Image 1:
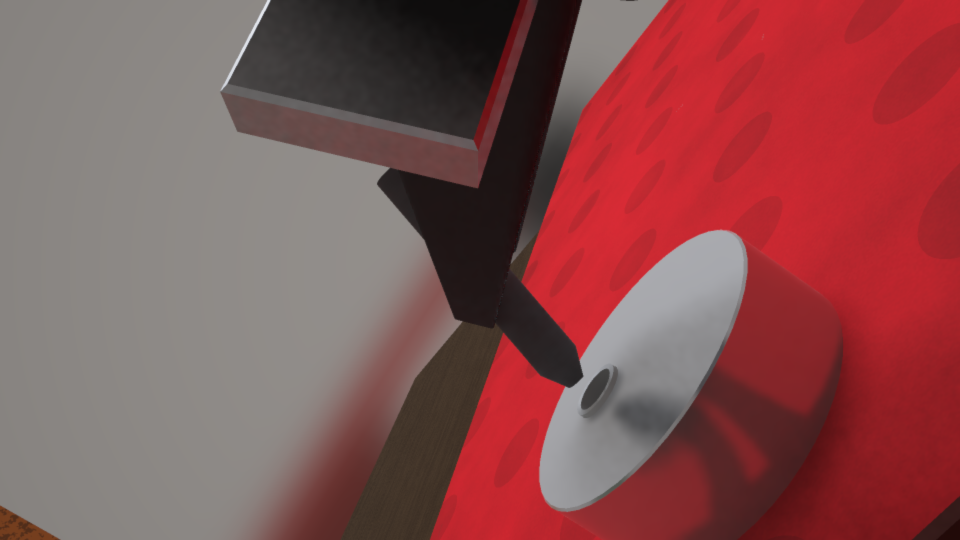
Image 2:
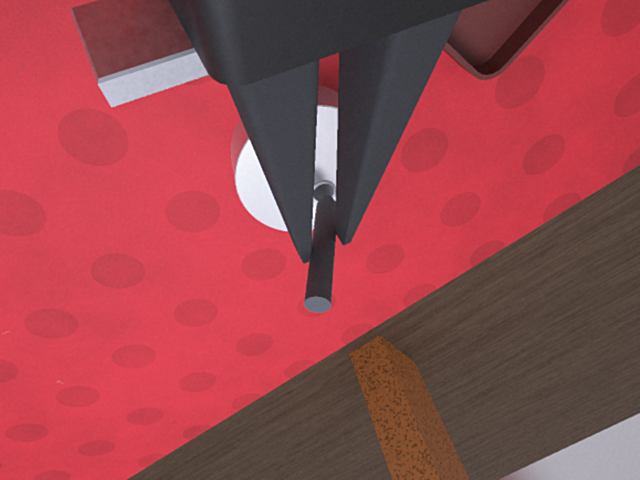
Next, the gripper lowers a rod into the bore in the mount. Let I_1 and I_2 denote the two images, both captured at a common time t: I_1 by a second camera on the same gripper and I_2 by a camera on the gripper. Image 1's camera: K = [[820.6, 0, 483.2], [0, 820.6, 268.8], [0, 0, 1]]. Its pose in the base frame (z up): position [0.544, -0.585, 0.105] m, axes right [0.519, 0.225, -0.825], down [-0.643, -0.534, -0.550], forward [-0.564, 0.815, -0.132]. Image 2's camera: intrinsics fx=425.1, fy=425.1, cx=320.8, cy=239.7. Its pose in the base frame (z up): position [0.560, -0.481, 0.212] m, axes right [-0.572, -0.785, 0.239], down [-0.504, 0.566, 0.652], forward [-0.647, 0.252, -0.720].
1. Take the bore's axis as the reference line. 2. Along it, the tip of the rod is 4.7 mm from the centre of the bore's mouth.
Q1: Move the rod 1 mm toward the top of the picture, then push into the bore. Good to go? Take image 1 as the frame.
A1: No. Tilt the rod's rear end 16° toward the bottom of the picture and 9° to the near side, pivoting on its tip. Then make that move, and slide it straight in.
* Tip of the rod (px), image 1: [576, 382]
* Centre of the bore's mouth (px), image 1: [595, 389]
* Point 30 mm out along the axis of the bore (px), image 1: [486, 317]
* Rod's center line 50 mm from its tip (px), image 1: [432, 214]
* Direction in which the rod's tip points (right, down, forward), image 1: [0.65, 0.76, -0.04]
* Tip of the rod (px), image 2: [328, 198]
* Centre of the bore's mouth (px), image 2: [323, 193]
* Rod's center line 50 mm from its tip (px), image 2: [320, 277]
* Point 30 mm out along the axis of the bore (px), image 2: [339, 231]
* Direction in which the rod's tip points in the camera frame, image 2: [0.08, -0.72, 0.69]
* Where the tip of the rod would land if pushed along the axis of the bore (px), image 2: [325, 192]
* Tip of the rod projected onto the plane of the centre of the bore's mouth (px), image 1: [593, 393]

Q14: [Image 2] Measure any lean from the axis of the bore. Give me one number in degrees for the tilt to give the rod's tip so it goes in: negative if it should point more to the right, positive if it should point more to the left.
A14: +18°

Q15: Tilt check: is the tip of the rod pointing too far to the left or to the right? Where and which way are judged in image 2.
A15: right
